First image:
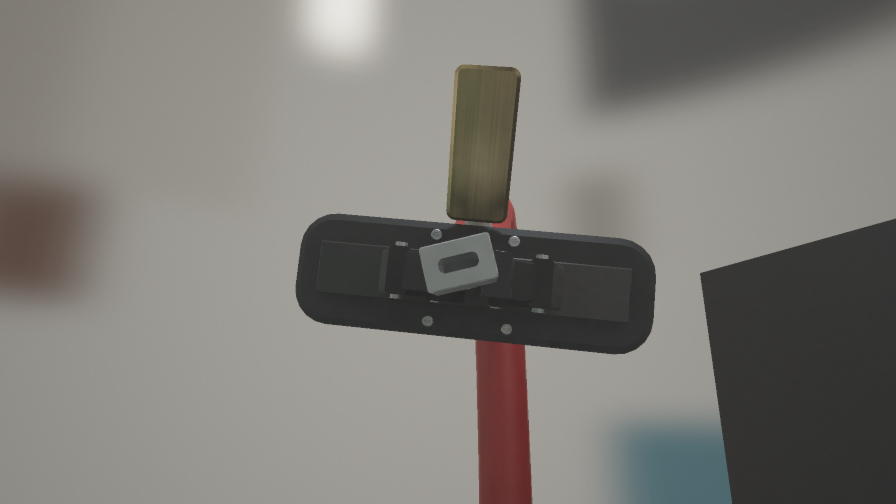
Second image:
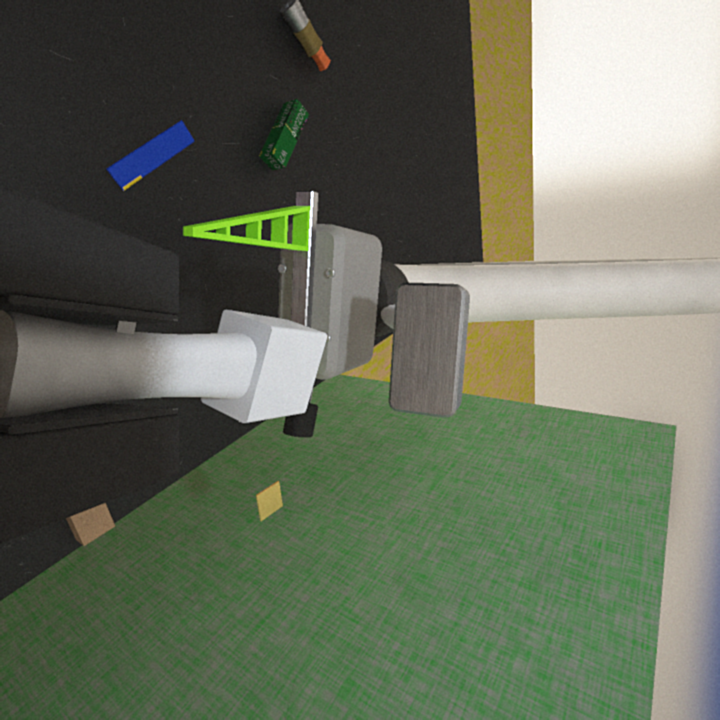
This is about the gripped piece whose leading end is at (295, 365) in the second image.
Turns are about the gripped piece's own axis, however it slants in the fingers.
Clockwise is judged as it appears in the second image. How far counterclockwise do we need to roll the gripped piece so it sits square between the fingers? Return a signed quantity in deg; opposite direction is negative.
19
